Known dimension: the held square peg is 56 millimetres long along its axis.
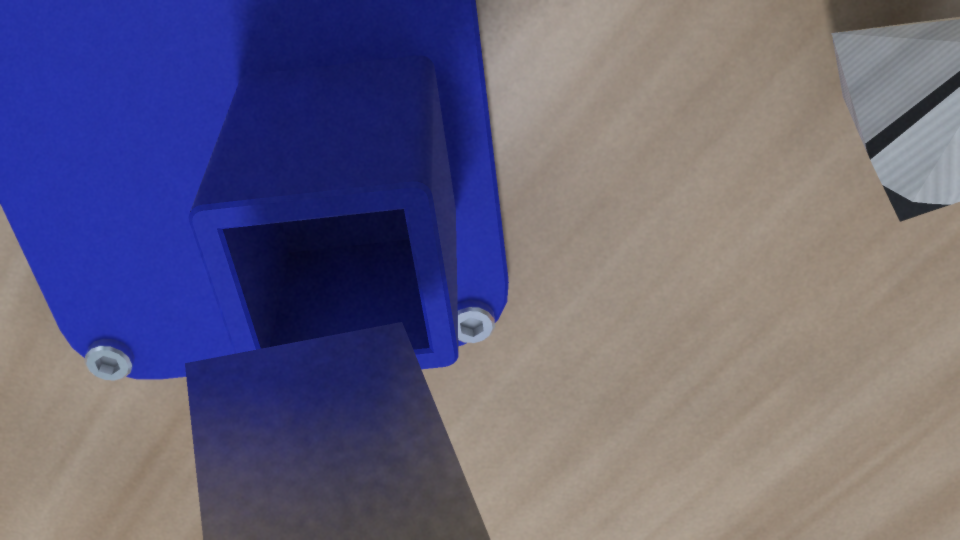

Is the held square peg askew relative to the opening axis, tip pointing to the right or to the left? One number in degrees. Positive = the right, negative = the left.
-15
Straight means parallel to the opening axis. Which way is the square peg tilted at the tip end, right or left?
Left
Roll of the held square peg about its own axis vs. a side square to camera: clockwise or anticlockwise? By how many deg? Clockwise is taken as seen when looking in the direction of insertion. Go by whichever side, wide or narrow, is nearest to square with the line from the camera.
4 degrees clockwise
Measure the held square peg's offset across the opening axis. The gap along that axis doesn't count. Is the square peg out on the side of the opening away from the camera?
No
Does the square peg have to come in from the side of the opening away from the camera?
No
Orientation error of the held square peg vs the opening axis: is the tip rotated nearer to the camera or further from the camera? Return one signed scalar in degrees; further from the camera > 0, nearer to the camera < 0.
5
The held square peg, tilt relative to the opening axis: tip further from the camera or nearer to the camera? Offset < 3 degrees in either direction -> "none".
further
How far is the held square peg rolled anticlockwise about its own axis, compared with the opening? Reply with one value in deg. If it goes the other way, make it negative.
-6
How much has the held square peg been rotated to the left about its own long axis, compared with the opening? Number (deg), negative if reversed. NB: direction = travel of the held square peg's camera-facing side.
-6
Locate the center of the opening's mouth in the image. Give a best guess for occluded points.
[330, 293]
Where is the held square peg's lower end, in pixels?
[306, 418]
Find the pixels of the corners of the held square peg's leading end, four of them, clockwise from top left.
[192, 363], [394, 324], [404, 465], [223, 505]
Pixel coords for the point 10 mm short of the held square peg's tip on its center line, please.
[328, 508]
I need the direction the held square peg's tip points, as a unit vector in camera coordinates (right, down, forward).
[-0.30, -0.54, 0.79]
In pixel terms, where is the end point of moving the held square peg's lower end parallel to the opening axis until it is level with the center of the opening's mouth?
[327, 282]
